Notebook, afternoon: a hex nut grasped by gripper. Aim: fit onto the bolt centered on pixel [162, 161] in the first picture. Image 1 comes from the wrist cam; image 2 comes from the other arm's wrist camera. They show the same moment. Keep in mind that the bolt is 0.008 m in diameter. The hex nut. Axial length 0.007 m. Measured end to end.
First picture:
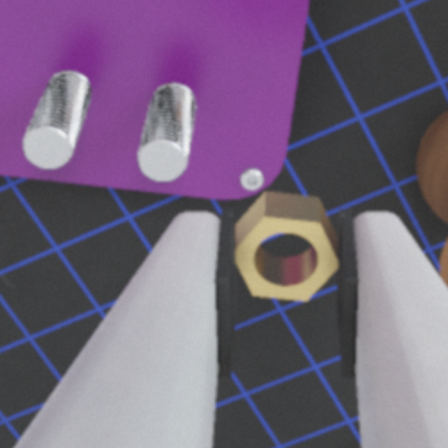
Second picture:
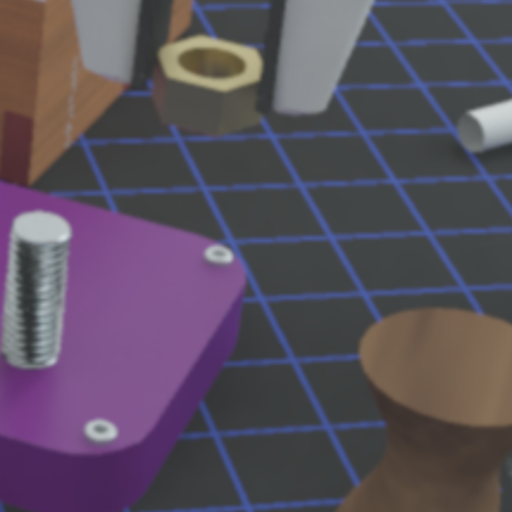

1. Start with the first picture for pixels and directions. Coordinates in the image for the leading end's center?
(285, 231)
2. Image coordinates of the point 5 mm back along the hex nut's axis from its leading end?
(285, 252)
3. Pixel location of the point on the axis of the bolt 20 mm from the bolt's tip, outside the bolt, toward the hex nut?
(148, 232)
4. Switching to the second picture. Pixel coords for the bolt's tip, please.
(41, 226)
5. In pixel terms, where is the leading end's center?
(205, 110)
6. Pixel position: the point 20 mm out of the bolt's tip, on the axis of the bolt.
(53, 94)
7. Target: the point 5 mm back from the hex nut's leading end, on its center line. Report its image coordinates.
(210, 75)
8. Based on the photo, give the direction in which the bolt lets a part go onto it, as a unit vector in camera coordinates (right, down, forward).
[-0.08, 0.86, 0.50]
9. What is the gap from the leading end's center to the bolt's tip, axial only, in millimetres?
21
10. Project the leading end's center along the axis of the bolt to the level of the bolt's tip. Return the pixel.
(187, 252)
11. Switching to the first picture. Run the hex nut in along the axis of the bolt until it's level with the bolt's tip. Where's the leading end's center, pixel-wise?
(285, 156)
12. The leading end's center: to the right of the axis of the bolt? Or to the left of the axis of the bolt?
right
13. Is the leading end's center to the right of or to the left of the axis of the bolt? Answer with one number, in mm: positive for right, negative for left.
19
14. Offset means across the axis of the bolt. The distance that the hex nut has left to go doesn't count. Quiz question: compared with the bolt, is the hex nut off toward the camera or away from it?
Toward it
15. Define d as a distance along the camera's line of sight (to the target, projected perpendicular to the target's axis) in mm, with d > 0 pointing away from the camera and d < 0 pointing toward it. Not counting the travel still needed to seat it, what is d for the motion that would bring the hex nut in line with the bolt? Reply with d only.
3
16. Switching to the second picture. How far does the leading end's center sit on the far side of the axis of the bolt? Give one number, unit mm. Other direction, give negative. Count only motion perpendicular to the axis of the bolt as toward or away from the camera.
-2
